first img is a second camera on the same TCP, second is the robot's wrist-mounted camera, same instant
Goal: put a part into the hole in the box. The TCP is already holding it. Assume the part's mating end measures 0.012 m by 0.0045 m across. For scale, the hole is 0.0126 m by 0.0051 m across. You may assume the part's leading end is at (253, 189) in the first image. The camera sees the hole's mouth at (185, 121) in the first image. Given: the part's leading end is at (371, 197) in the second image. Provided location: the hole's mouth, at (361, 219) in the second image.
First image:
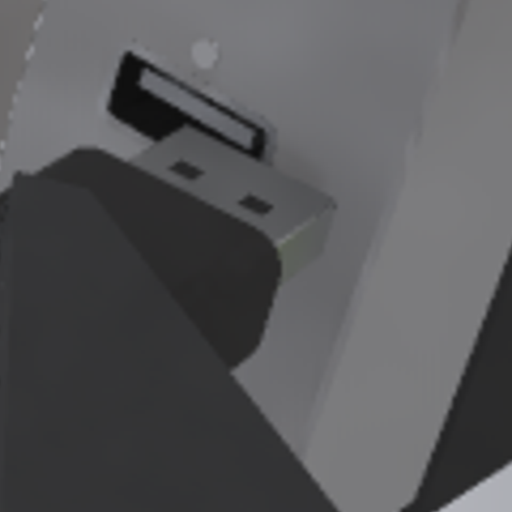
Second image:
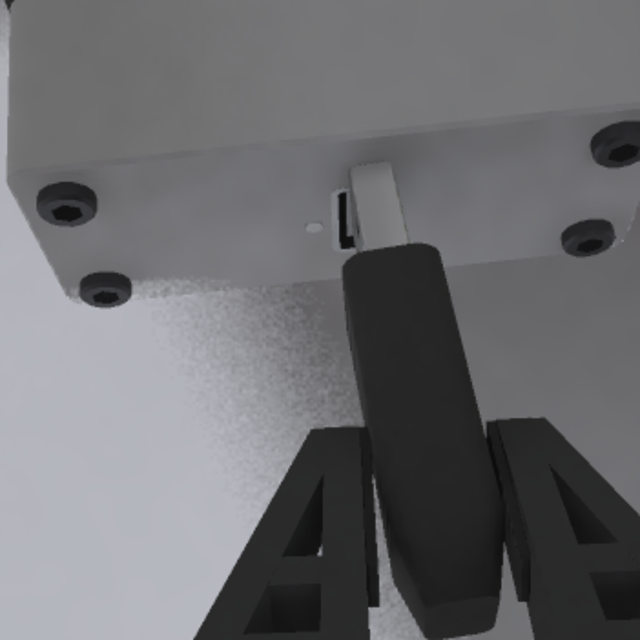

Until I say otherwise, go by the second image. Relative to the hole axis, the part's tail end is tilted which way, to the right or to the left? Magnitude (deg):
Right, 3°

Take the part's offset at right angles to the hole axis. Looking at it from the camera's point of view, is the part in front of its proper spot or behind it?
front

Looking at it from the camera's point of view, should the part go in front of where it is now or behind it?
behind

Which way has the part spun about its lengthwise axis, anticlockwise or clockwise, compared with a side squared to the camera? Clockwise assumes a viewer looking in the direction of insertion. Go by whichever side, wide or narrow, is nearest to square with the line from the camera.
Clockwise

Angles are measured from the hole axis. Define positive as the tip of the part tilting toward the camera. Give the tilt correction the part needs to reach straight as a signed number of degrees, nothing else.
6

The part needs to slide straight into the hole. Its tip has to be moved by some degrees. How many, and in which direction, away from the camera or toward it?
6 degrees, toward the camera.

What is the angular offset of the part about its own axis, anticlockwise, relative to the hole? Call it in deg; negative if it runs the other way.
1
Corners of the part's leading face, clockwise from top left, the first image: (185, 123), (340, 199), (322, 256), (170, 180)
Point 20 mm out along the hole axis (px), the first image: (5, 188)
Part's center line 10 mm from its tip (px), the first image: (180, 239)
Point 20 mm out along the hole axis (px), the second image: (383, 381)
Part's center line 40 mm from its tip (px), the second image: (446, 551)
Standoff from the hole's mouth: 1.8 mm
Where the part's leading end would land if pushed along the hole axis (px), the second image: (368, 183)
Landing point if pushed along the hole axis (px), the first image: (268, 183)

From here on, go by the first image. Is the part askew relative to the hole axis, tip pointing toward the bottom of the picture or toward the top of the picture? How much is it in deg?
Up, 6°

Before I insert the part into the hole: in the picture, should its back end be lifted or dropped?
Lifted
